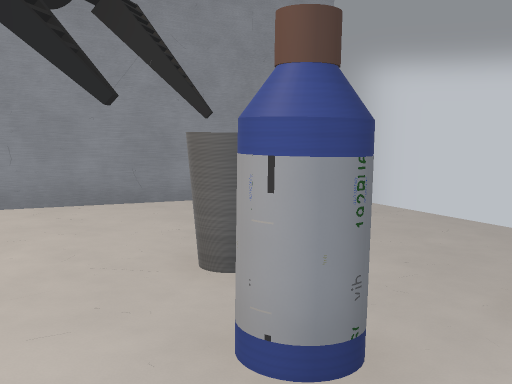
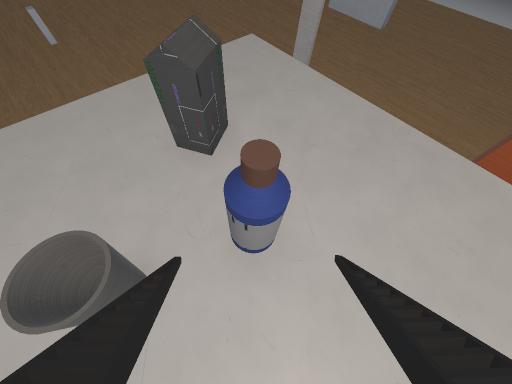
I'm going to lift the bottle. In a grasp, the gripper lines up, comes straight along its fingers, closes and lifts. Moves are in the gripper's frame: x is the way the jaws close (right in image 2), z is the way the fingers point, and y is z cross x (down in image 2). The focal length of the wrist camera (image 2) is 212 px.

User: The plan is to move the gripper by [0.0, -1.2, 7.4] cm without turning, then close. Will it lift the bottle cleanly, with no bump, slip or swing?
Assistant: Yes
